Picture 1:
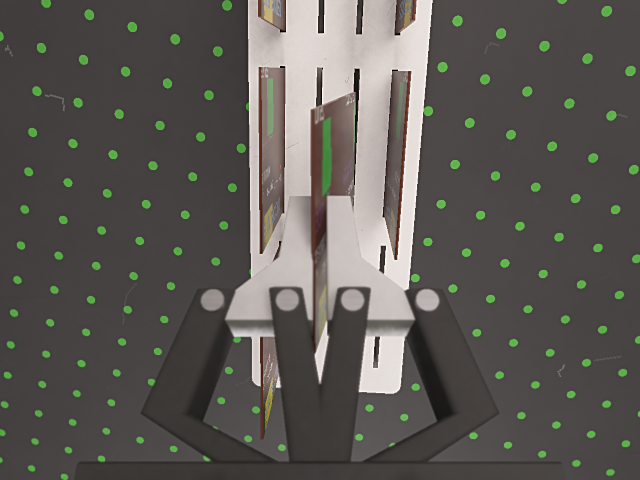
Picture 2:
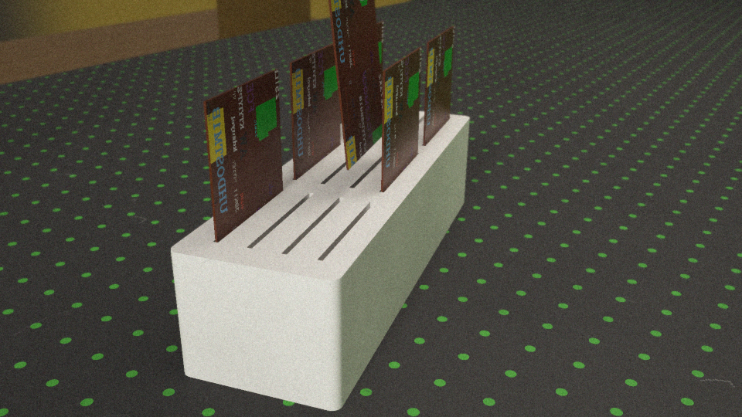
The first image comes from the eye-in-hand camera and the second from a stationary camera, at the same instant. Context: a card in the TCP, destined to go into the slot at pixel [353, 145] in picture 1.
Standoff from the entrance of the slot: 10.6 mm
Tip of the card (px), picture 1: (353, 169)
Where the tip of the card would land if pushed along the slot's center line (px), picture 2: (367, 172)
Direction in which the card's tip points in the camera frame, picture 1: [0.16, -0.30, 0.94]
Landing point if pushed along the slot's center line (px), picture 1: (352, 164)
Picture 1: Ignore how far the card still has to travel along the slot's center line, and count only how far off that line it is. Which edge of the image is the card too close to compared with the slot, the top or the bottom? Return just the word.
bottom
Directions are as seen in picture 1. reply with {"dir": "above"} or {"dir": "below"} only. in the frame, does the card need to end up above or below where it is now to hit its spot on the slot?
{"dir": "above"}
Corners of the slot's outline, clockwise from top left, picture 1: (354, 69), (360, 69), (353, 215), (347, 215)
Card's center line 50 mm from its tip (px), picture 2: (356, 37)
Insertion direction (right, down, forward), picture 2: [-0.01, 0.92, 0.40]
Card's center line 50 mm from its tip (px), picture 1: (335, 201)
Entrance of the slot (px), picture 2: (372, 167)
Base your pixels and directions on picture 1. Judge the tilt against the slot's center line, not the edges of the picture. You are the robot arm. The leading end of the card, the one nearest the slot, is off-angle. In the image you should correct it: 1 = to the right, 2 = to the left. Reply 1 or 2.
2
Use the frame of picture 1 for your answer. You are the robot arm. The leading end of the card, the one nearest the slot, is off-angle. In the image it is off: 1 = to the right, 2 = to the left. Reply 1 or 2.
1
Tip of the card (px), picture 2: (367, 150)
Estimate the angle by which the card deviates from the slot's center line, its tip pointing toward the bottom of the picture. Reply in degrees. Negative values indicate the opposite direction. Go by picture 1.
-0.2
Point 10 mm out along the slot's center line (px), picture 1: (353, 148)
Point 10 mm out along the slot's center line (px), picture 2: (373, 146)
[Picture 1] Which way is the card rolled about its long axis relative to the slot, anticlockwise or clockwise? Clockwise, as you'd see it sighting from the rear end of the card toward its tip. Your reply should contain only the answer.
Anticlockwise
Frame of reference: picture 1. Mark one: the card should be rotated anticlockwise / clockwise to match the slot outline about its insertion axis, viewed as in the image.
clockwise
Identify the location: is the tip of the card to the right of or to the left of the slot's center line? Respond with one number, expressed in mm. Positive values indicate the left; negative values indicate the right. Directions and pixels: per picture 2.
2.4
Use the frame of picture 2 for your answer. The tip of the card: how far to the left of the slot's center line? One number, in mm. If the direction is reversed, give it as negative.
2.4
